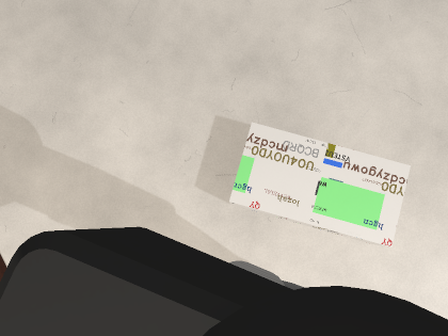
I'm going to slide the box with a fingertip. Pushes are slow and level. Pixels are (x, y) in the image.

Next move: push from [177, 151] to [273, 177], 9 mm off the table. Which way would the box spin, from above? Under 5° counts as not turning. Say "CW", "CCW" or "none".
none
